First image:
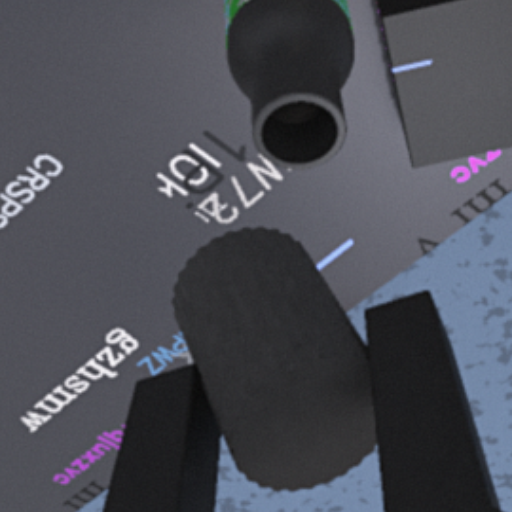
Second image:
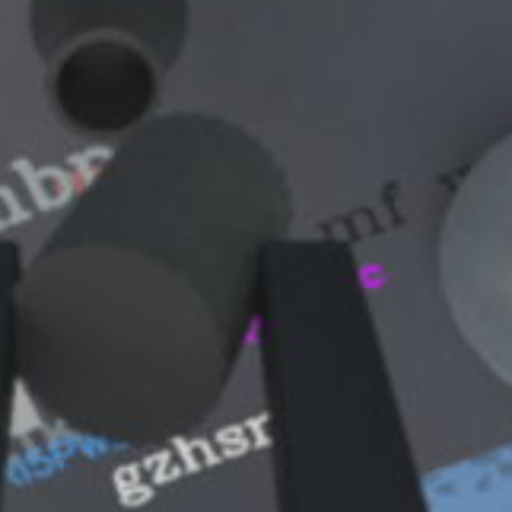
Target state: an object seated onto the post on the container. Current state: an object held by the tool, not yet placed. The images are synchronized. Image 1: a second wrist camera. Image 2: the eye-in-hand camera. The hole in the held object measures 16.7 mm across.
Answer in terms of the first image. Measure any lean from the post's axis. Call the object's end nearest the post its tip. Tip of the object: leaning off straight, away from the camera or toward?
Away
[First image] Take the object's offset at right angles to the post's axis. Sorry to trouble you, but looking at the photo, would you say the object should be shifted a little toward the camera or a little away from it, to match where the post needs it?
toward
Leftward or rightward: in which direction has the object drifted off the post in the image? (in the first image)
Leftward
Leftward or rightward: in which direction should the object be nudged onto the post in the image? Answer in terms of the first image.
Rightward
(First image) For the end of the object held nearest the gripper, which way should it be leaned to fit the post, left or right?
left
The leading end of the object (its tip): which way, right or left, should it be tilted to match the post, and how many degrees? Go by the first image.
Right, 16°
